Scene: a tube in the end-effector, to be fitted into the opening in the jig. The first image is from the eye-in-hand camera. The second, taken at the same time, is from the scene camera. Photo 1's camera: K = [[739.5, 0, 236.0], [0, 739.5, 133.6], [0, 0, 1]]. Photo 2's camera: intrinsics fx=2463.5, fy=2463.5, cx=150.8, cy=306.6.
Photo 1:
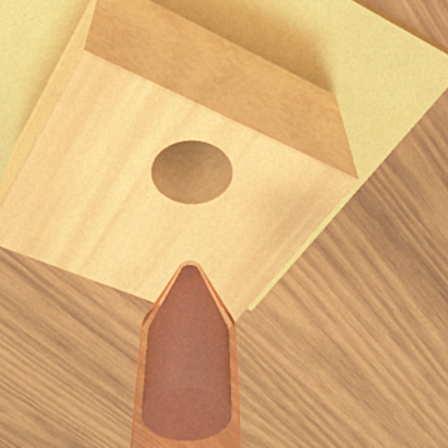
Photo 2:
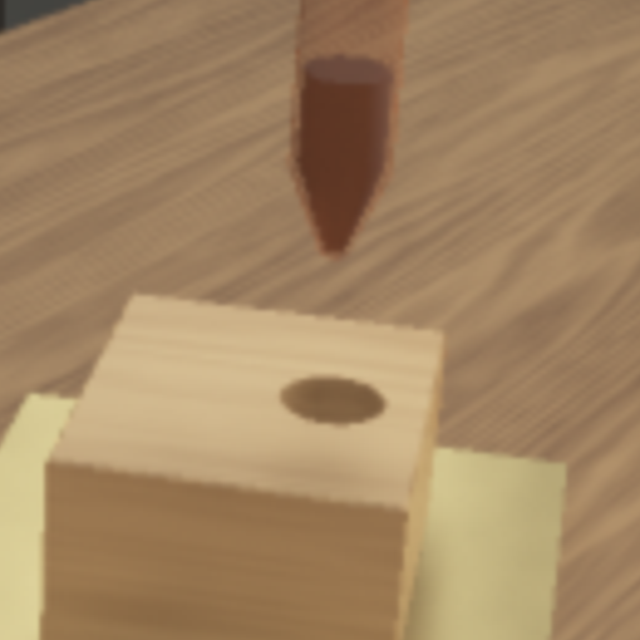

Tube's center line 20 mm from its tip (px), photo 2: [343, 135]
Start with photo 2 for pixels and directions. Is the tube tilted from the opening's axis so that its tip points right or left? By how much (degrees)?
0 deg
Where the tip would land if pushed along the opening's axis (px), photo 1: [191, 180]
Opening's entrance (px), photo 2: [332, 400]
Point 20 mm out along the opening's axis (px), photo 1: [190, 238]
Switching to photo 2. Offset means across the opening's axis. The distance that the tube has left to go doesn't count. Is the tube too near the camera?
Yes
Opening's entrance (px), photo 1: [192, 173]
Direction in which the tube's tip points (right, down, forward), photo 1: [-0.03, -0.58, 0.81]
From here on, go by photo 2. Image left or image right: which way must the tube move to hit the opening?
Image right
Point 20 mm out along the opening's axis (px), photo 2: [342, 287]
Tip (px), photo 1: [190, 268]
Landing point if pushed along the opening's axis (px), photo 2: [321, 401]
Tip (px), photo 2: [333, 255]
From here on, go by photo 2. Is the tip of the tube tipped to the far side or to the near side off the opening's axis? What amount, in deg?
0 deg
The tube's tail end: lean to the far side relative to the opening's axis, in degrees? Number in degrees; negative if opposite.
0
